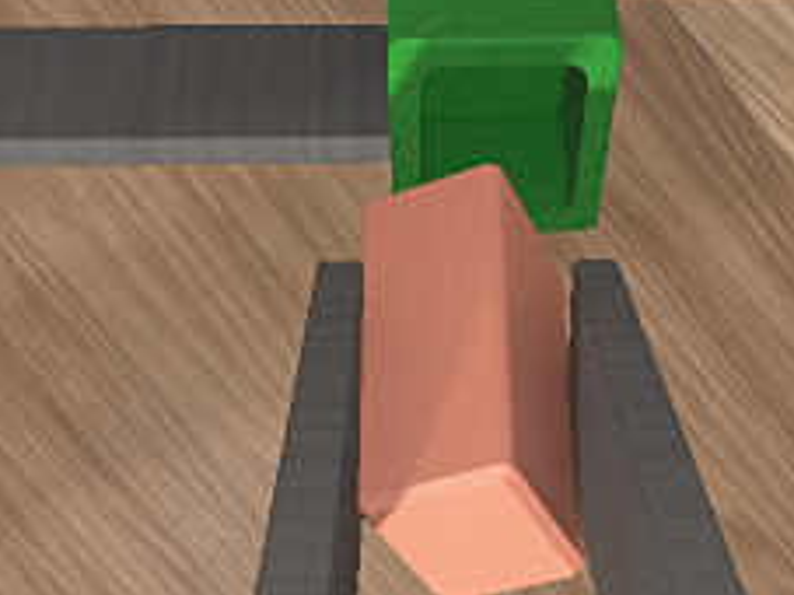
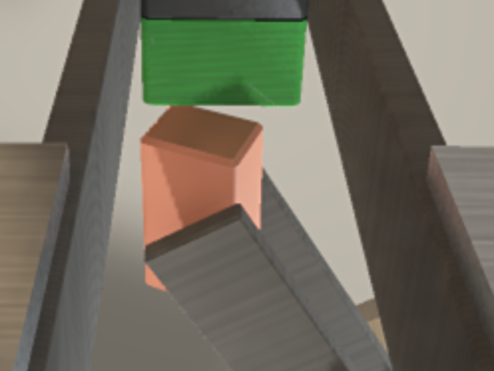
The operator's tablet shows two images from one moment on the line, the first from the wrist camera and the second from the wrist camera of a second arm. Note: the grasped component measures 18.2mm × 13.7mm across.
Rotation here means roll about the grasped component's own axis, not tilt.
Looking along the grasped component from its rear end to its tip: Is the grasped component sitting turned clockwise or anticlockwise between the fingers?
anticlockwise
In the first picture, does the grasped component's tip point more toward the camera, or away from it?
away
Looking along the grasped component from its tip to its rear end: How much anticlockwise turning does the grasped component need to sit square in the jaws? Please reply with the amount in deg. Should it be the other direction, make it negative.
25
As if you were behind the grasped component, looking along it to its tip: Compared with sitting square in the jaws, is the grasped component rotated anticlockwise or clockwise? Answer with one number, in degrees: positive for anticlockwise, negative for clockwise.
25
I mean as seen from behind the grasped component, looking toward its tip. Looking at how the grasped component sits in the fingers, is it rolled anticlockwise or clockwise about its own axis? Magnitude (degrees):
anticlockwise, 25°
